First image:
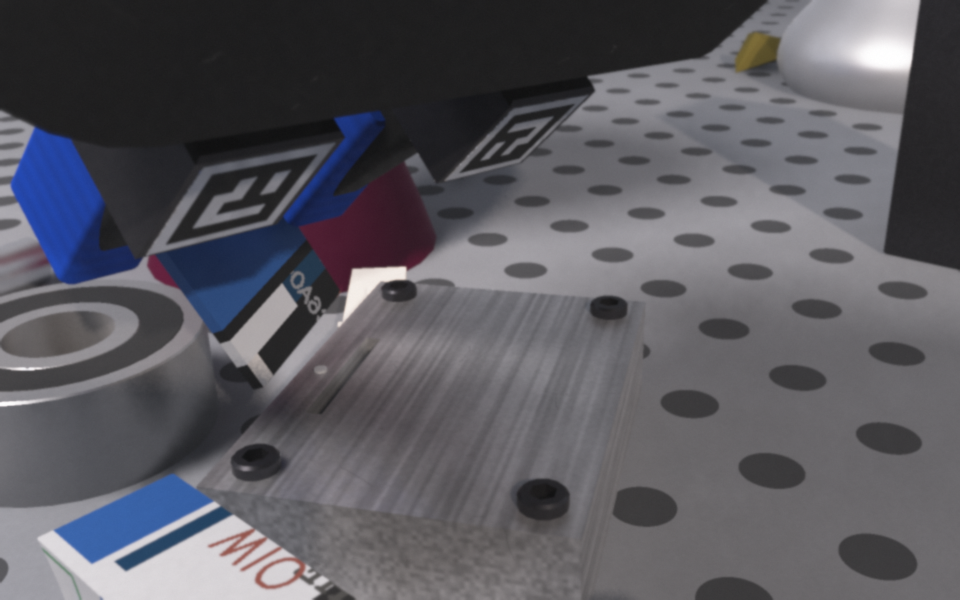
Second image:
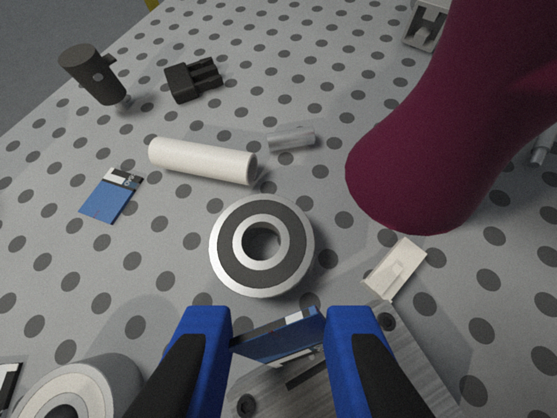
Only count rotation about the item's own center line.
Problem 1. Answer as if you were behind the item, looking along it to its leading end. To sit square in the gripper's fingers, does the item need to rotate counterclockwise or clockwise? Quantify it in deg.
clockwise, 13°
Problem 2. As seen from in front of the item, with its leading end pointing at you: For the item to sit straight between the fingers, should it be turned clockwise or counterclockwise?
counterclockwise
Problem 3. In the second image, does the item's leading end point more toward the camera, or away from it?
away
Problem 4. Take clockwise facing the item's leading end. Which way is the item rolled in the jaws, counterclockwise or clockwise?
clockwise
